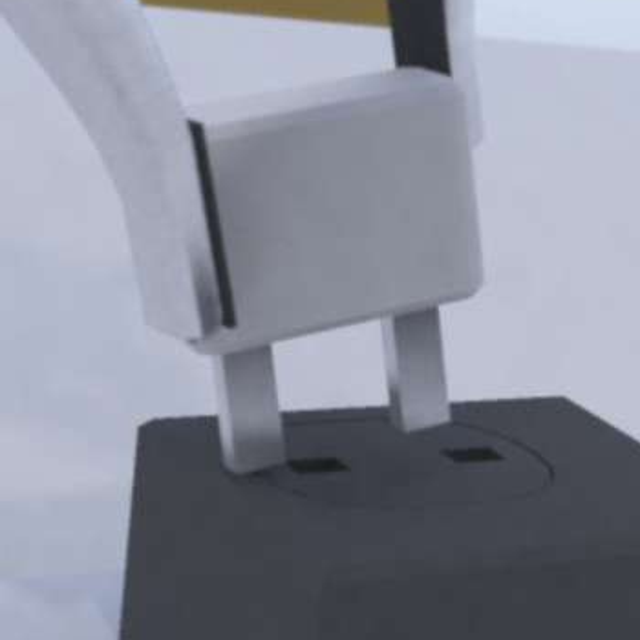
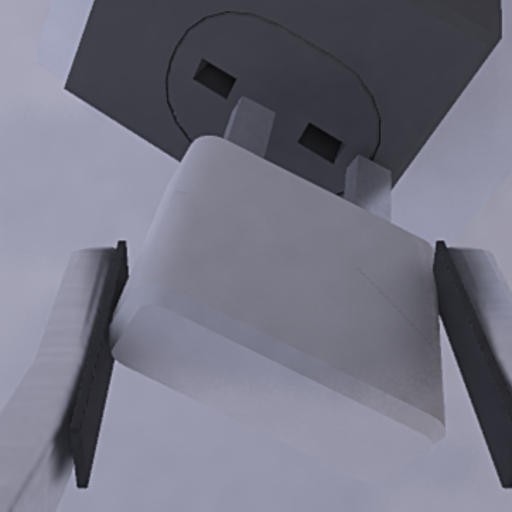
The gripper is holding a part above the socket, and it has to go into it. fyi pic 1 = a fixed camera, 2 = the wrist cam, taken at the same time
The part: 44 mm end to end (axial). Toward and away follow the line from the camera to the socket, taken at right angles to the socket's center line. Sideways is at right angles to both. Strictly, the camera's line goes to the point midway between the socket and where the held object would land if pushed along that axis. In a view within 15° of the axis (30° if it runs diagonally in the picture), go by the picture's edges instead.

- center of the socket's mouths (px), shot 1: x=396, y=460
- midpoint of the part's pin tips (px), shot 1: x=339, y=446
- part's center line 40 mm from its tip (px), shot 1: x=303, y=128
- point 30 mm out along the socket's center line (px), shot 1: x=423, y=228
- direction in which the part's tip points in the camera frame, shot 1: [0.08, 0.96, 0.25]
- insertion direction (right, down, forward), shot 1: [-0.13, 0.97, 0.22]
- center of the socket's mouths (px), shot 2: x=267, y=110
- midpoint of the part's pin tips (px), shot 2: x=311, y=139
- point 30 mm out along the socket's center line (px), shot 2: x=198, y=214
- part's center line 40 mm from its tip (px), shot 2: x=273, y=365
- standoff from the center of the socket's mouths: 3.0 mm
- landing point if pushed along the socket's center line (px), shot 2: x=316, y=130
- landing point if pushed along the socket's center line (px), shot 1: x=337, y=469

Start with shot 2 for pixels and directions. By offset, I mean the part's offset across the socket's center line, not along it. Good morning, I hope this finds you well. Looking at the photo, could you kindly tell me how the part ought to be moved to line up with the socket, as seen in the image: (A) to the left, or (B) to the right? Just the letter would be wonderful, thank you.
A

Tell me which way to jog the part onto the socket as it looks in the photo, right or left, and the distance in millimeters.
Left, 9.1 millimeters

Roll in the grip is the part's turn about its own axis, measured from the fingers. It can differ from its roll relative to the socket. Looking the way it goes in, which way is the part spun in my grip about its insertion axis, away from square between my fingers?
Clockwise

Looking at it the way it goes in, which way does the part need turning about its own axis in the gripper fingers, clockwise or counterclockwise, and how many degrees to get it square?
25° counterclockwise

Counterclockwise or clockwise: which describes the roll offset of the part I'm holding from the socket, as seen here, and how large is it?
Clockwise, 3°.

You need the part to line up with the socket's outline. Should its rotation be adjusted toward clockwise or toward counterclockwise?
It should be adjusted toward counterclockwise.

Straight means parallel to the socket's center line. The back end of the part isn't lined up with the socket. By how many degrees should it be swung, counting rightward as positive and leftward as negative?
-11°

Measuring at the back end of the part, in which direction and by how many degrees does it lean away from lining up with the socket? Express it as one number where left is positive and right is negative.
-11°

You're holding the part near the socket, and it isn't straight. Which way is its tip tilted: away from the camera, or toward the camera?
toward

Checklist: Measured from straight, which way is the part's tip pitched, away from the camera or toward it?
The tip is pitched 5° toward the camera.

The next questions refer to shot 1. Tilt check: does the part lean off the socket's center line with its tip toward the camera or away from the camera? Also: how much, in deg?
away, 1°
